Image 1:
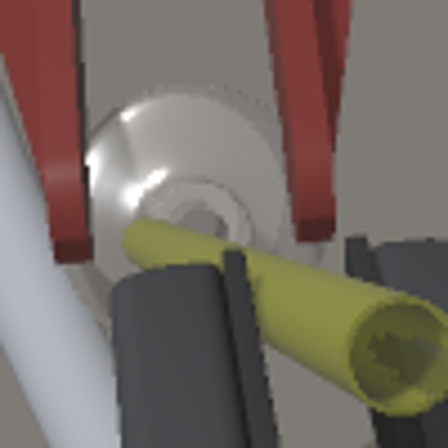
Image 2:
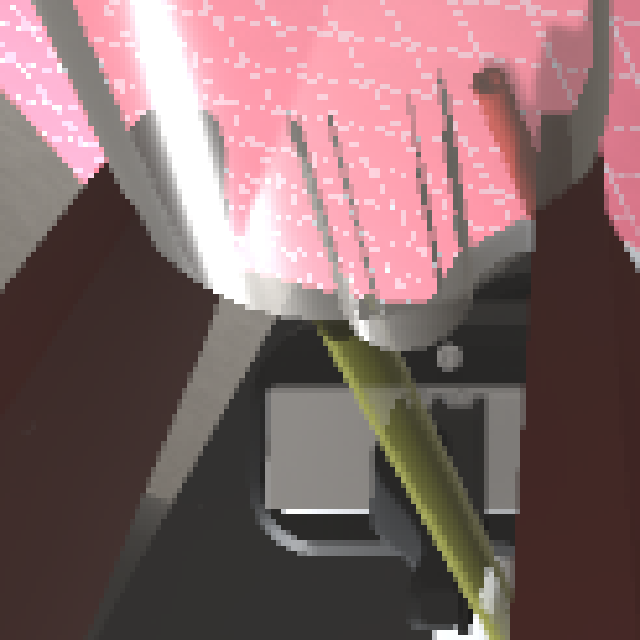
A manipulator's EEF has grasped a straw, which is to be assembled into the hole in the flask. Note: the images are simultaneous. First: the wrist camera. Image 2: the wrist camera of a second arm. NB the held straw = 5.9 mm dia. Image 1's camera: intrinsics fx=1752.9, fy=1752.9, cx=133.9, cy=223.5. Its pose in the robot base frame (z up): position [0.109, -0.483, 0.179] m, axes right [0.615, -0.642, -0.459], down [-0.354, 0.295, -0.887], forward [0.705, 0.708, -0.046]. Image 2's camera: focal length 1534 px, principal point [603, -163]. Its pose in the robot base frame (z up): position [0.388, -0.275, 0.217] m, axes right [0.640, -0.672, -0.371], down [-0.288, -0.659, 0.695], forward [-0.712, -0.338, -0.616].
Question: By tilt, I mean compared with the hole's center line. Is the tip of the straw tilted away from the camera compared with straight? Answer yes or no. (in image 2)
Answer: yes

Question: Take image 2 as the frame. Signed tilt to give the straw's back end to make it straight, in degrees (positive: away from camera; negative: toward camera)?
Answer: +2°

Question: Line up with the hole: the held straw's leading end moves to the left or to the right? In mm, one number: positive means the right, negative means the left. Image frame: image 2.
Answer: 6

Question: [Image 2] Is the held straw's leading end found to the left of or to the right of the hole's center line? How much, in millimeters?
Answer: left, 6 mm
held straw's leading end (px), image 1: [147, 242]
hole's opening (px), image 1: [201, 236]
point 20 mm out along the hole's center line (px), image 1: [208, 247]
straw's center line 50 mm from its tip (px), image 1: [206, 268]
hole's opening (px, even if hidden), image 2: [407, 287]
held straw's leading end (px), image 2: [345, 312]
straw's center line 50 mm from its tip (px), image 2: [439, 495]
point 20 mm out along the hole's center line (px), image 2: [426, 373]
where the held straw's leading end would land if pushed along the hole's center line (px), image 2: [338, 289]
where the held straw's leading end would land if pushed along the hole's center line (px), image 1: [146, 239]
